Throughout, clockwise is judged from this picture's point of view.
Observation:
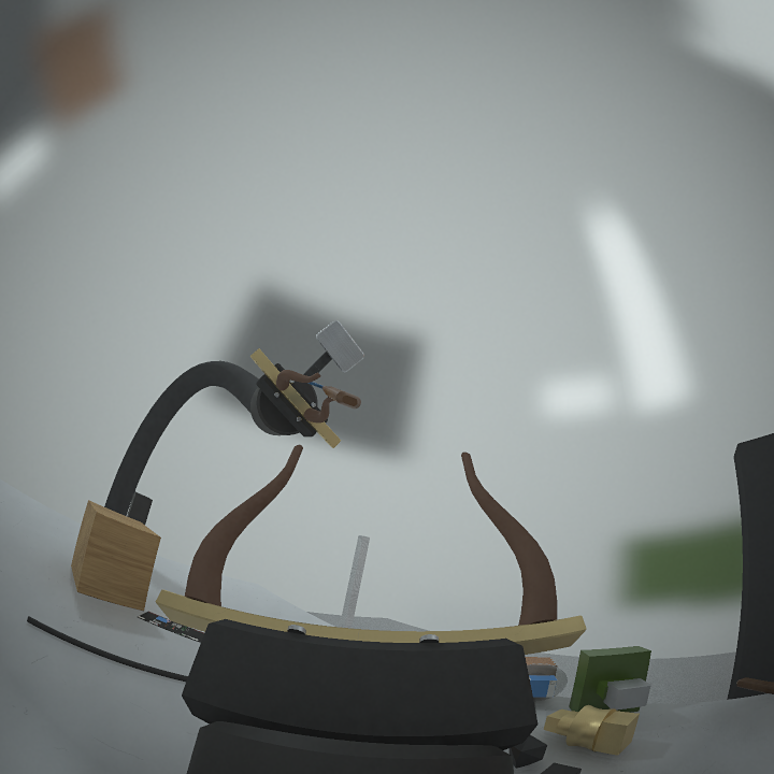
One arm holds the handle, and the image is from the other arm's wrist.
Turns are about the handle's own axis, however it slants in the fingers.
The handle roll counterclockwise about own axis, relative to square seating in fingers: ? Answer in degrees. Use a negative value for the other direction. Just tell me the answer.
+27
